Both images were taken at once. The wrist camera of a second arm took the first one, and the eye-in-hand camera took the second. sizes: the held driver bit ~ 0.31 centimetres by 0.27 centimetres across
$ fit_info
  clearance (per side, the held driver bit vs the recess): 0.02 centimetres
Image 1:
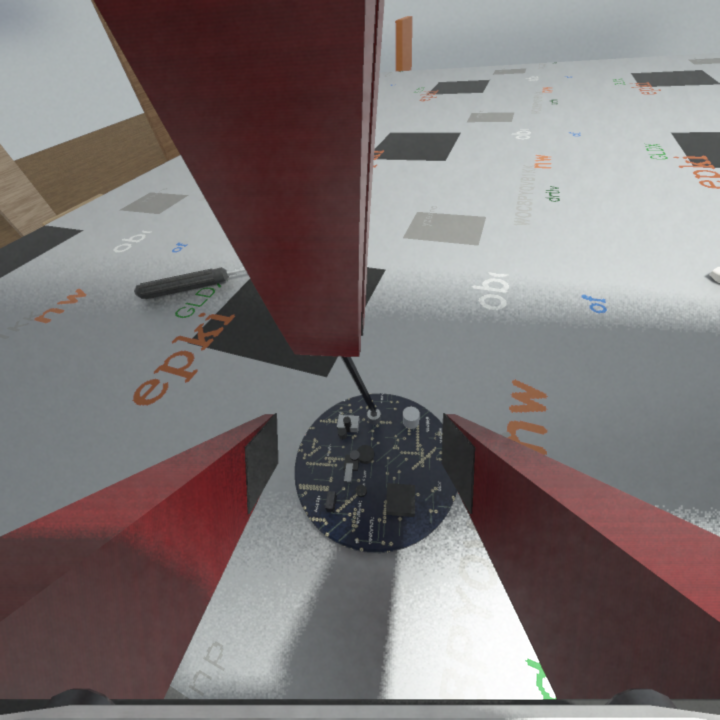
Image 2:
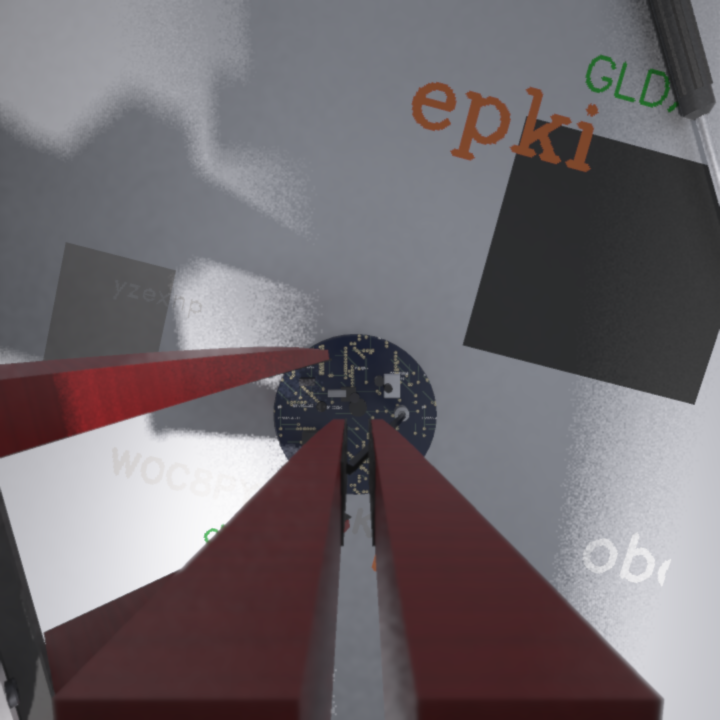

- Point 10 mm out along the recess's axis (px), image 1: (372, 401)
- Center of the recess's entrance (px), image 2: (401, 414)
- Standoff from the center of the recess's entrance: 2.9 mm
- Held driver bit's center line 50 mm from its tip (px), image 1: (348, 362)

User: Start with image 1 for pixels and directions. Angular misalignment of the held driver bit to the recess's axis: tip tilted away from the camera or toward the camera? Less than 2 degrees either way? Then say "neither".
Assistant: Away

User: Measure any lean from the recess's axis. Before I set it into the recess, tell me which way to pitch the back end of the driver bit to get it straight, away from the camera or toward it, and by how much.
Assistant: Away from the camera by 14°
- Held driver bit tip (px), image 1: (373, 410)
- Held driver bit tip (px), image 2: (402, 416)

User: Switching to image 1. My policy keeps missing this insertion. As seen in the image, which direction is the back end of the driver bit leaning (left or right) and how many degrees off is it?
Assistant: Left, 7 degrees

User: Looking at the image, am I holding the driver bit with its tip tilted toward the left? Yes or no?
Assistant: No
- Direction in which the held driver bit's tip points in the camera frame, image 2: [0.26, 0.00, 0.97]
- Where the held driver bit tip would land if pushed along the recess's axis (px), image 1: (374, 414)

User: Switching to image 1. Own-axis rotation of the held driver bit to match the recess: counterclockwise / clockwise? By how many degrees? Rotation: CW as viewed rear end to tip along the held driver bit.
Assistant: Hard to tell from this view: somewhere between 2 degrees counterclockwise and 35 degrees counterclockwise. I'd look again from closer, or from another side.
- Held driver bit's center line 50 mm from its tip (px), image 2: (377, 441)
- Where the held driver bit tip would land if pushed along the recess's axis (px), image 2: (401, 414)

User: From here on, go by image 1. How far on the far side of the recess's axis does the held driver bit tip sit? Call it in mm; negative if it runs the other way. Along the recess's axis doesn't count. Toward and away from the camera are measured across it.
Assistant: -0.1

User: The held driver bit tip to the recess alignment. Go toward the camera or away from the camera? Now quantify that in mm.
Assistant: Away, 0.1 mm
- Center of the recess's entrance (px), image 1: (373, 413)
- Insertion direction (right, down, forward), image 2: [0.00, -0.09, 1.00]
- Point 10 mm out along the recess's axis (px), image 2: (404, 420)

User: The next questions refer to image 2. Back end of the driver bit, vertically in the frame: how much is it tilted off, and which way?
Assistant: 5°, up
